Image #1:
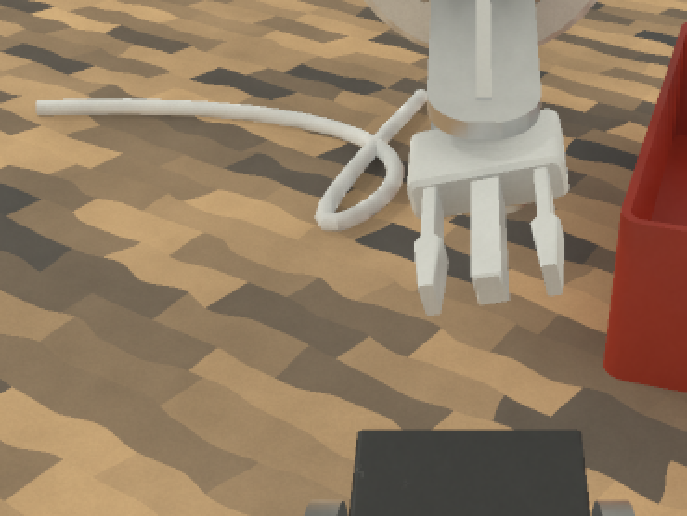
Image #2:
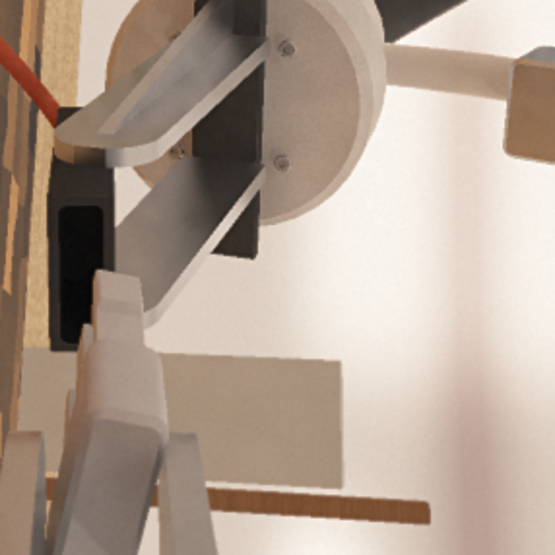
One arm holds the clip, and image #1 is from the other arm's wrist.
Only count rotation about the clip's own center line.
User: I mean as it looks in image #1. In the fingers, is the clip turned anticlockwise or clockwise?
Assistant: Anticlockwise
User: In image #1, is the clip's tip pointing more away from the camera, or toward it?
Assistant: Toward
